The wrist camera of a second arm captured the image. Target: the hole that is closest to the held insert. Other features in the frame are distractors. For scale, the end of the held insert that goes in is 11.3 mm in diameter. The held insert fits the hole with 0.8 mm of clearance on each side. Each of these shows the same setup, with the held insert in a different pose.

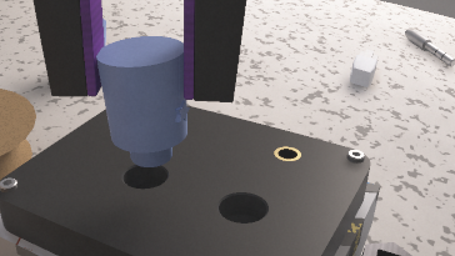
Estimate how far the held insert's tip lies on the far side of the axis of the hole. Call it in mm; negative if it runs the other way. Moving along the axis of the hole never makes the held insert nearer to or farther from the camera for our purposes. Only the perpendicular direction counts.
-7.1
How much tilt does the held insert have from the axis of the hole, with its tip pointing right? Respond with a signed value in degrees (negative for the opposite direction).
2
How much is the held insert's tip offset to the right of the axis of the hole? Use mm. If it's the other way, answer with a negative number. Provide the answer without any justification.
2.2
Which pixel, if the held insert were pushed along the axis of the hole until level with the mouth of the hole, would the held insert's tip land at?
(153, 188)

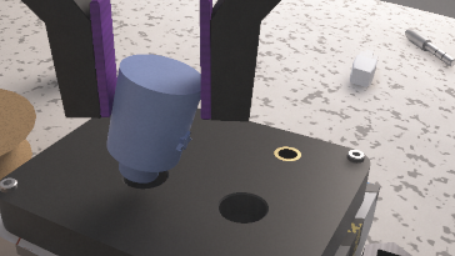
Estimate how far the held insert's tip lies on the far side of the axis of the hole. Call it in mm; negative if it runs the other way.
-5.8
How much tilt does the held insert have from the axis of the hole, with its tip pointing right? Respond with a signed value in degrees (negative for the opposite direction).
-15
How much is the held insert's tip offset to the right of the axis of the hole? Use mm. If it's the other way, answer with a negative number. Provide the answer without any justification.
-1.9
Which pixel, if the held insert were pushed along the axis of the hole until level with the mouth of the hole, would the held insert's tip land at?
(139, 187)

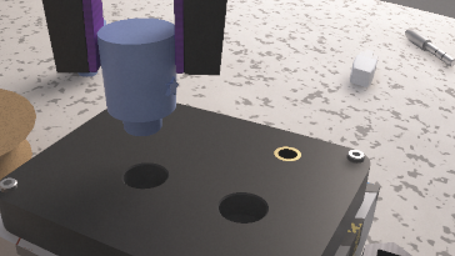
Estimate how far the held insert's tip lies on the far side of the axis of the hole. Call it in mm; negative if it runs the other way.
10.3
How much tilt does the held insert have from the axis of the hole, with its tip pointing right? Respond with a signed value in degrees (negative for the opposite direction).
-1
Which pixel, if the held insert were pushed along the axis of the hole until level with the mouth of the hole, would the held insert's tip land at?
(145, 157)

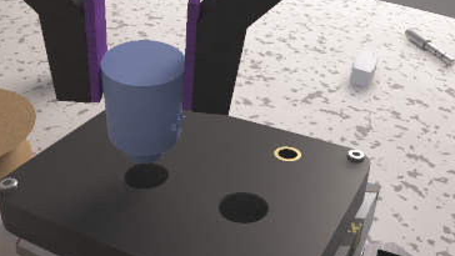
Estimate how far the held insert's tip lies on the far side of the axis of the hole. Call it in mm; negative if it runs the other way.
2.8
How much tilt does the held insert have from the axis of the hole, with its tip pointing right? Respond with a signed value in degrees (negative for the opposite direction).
-3
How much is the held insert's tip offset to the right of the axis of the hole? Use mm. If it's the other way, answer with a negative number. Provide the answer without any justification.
0.3
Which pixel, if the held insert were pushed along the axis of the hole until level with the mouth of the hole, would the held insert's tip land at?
(145, 170)

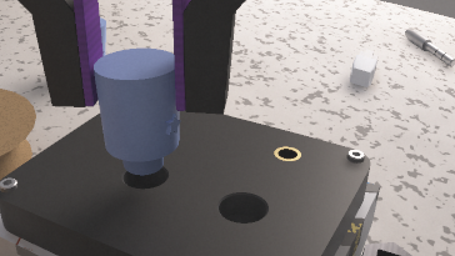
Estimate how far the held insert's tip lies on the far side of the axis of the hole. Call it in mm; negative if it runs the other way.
-3.6
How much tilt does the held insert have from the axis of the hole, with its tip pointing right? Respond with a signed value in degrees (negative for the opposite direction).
0
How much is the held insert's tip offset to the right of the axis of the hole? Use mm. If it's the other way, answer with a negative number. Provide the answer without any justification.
-0.2
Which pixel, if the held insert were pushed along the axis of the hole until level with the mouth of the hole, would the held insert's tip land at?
(145, 182)

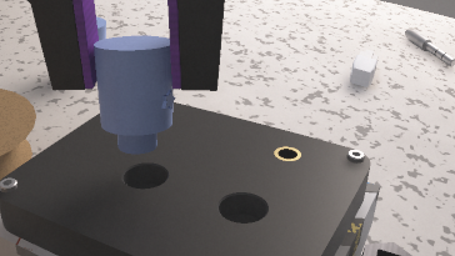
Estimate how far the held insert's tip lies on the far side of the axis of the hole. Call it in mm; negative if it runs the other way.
2.9
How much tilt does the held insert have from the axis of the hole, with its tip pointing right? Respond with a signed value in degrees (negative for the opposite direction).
-2
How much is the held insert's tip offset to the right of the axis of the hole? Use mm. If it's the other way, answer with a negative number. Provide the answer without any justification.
-1.6
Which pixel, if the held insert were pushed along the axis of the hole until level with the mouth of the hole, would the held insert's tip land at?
(139, 170)

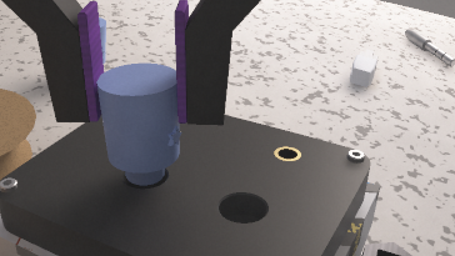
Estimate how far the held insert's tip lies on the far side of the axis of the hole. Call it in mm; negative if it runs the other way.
0.0
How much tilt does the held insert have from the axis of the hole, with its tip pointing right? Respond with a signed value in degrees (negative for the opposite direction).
0
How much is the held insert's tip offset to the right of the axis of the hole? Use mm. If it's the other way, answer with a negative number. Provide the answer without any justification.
0.0
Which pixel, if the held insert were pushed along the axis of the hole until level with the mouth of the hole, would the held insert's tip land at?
(145, 175)

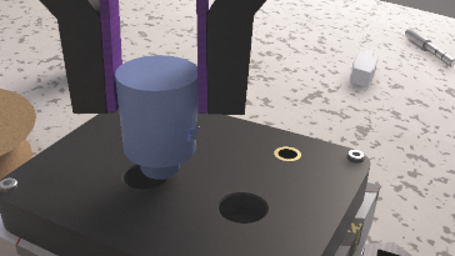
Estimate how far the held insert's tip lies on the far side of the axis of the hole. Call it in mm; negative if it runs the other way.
-0.7
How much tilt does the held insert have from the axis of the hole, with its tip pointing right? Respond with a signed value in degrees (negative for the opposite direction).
-1
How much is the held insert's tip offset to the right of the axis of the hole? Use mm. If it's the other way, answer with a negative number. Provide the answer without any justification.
4.5
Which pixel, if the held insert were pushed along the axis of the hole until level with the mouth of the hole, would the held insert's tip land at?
(160, 175)
